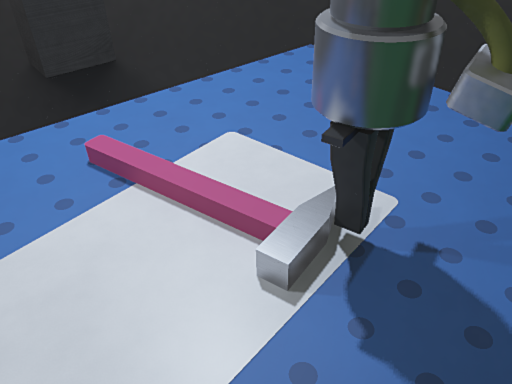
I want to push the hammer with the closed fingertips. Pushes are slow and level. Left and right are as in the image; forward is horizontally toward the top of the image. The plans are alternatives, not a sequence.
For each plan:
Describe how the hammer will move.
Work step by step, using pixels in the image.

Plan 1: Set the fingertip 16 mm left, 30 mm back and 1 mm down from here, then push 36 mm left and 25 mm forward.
Center of mass: (283, 228)
Path: (336, 250) to (286, 229)
Looking along the push, its line passes 1 mm left of the center of mass.
That leaves almost no lever to turn it.
Answer: It slides along with almost no turn.

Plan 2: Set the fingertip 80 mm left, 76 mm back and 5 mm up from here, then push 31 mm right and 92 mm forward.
Center of mass: (283, 228)
Path: (249, 294) to (288, 206)
Looking along the push, its line passes 1 mm left of the center of mass.
That leaves almost no lever to turn it.
Answer: It slides along with almost no turn.

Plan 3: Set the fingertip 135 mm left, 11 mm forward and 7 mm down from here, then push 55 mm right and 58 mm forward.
Center of mass: (283, 228)
Path: (185, 223) to (252, 182)
Looking along the push, its line passes 68 mm left of the center of mass.
Pushing on the left turns it clockwise.
Answer: It slides, and turns clockwise by about 40° (seen from above).

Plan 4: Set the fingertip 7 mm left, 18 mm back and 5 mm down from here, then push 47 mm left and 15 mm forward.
Center of mass: (283, 228)
Path: (345, 243) to (283, 231)
The line of the push goes through the center of mass.
That leaves almost no lever to turn it.
Answer: It slides along with almost no turn.

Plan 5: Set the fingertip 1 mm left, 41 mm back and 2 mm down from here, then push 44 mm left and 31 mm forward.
Center of mass: (283, 228)
Path: (359, 262) to (296, 234)
The line of the push goes through the center of mass.
That leaves almost no lever to turn it.
Answer: It slides along with almost no turn.
